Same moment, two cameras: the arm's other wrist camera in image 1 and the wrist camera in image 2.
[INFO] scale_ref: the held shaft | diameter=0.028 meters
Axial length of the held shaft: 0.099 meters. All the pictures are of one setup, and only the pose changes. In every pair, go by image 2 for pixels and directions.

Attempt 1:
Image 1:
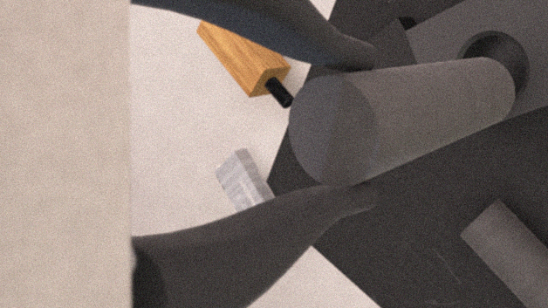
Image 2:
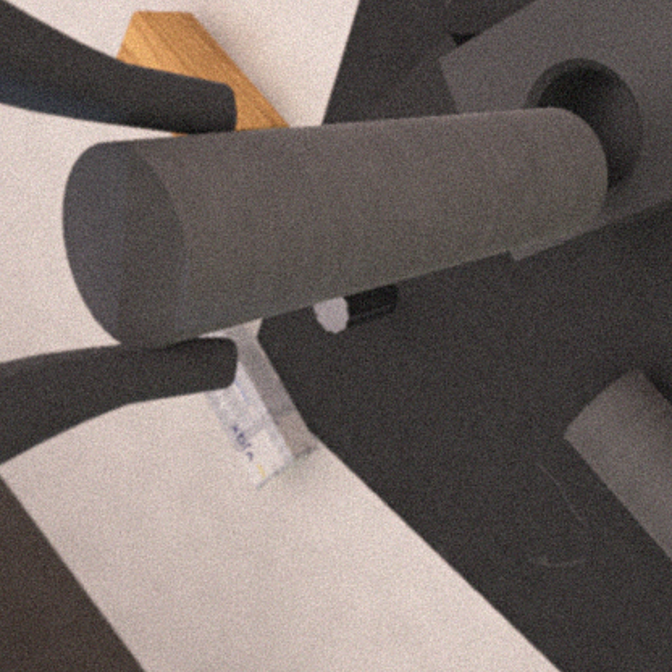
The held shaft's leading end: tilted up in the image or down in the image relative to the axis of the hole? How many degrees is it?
down, 1°

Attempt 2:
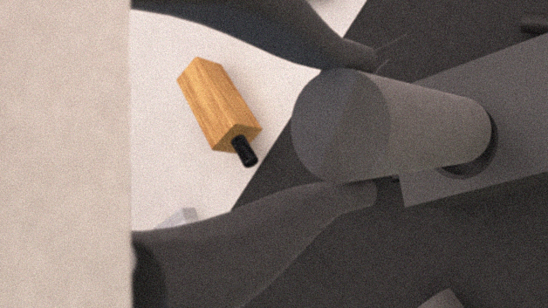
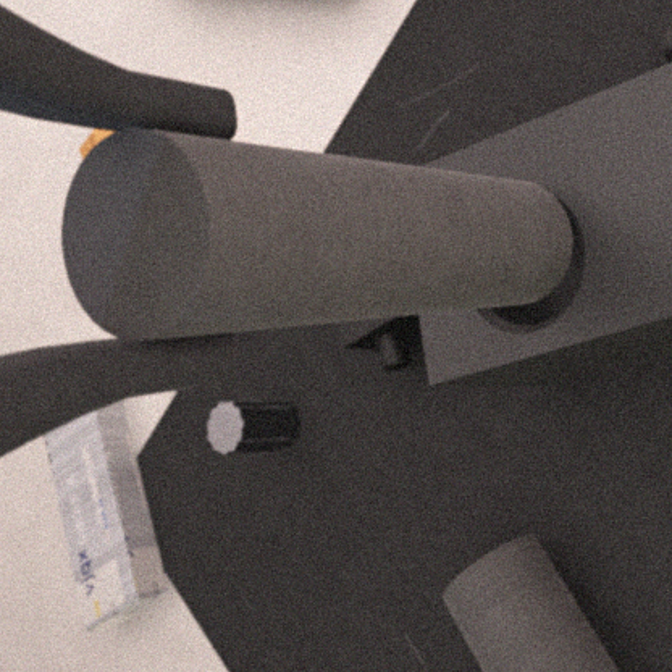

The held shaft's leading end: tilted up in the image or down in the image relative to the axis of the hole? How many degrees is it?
up, 7°
